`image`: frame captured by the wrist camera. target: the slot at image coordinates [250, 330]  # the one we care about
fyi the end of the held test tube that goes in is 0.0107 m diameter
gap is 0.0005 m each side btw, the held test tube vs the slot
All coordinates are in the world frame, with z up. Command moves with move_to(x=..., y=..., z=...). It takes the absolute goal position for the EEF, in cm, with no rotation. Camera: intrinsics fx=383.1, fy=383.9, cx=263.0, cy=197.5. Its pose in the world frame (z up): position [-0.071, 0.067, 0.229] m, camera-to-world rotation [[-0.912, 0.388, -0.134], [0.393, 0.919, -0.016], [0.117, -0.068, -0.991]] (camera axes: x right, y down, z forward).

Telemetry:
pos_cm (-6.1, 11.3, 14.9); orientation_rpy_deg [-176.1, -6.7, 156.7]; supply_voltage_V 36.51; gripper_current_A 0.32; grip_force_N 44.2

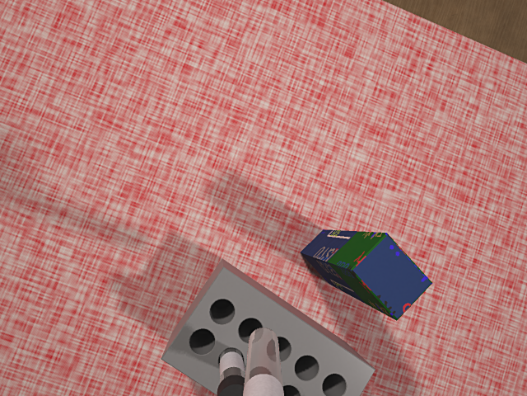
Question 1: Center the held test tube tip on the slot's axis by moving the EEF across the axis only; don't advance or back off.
move_to(x=-5.7, y=12.0, z=14.9)
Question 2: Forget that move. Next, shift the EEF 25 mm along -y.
move_to(x=-6.1, y=8.8, z=14.9)
